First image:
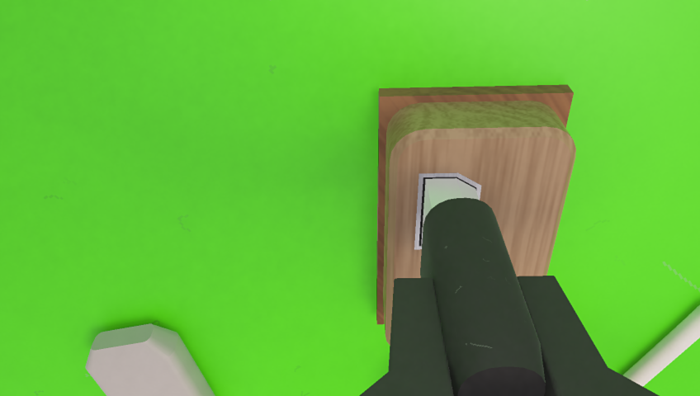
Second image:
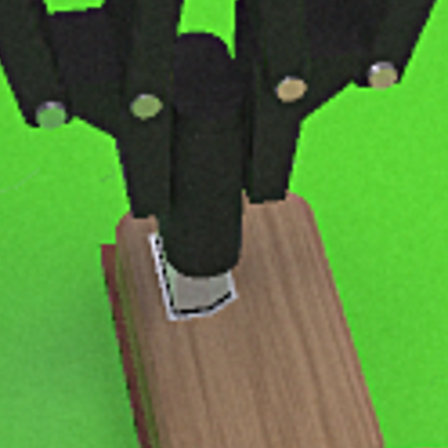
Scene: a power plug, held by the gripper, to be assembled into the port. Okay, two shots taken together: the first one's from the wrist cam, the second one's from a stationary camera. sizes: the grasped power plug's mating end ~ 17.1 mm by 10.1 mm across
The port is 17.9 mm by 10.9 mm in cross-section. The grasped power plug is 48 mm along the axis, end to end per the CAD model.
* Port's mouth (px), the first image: [447, 212]
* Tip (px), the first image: [447, 212]
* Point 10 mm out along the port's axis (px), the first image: [454, 243]
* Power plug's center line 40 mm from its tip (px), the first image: [485, 370]
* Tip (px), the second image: [194, 271]
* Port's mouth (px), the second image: [194, 273]
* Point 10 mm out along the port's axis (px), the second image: [195, 234]
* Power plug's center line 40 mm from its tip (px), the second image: [199, 108]
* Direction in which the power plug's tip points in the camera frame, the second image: [-0.01, 0.79, 0.61]
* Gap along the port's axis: 0.2 mm
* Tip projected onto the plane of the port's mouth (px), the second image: [194, 271]
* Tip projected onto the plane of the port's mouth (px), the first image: [447, 211]
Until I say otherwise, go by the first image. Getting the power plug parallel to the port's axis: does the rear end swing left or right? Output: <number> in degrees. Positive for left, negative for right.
0
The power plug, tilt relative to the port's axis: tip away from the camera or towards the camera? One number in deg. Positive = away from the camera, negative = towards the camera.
0
